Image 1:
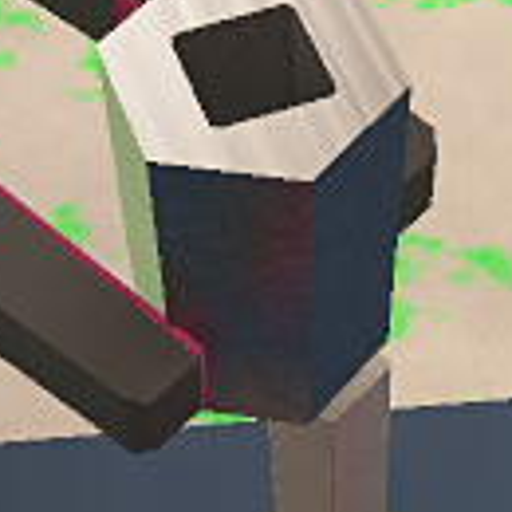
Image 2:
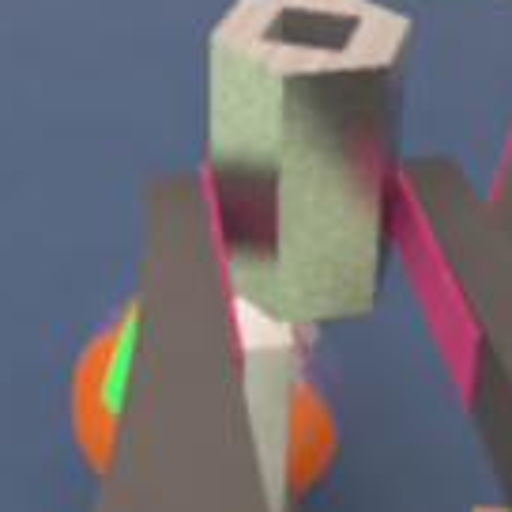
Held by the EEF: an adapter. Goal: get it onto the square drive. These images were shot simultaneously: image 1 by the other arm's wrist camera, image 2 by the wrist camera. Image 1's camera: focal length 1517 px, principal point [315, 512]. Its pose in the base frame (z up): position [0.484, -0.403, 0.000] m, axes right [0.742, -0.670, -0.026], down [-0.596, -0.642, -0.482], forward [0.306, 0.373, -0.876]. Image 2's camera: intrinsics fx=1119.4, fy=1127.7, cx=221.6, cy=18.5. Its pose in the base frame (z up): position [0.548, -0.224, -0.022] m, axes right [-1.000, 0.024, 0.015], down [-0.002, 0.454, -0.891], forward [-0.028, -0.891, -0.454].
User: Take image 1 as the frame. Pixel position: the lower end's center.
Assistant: [262, 325]
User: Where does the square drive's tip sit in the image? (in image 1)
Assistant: [326, 367]
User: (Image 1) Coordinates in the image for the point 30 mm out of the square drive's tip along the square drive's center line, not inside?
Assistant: [320, 161]
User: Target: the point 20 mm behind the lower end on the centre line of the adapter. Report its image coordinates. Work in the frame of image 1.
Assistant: [257, 183]
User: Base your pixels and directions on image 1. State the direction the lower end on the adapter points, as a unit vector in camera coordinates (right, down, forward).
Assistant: [-0.01, 0.47, 0.88]
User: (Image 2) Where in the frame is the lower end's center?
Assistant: [303, 266]
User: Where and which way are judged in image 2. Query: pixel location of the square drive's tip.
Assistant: [252, 322]
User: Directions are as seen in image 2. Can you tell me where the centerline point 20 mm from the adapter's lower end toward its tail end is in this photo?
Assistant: [307, 129]
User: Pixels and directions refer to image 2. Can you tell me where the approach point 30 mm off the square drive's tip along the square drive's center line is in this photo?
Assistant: [259, 128]
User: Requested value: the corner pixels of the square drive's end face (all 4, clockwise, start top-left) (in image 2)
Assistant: [213, 300], [282, 295], [294, 345], [221, 350]
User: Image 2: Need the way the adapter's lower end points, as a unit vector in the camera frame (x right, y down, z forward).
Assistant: [0.00, 0.91, 0.42]
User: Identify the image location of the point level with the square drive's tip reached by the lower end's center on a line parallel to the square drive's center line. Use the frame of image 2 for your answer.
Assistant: [299, 332]
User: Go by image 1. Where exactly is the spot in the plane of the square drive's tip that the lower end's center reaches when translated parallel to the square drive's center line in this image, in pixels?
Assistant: [268, 389]
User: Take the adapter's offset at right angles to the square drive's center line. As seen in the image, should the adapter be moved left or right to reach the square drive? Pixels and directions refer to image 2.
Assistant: Left
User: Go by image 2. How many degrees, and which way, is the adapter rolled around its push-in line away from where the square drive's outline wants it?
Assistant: 26° clockwise.
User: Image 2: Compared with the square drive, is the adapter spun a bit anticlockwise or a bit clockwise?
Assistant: clockwise
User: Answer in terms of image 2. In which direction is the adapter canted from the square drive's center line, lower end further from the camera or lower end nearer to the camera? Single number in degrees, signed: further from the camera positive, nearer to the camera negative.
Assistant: -2
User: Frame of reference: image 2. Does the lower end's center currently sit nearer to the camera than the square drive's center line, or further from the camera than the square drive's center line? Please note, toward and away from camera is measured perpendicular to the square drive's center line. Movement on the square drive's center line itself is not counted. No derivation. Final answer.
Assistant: nearer
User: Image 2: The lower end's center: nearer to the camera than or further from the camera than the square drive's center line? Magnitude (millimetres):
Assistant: 1.4 mm nearer
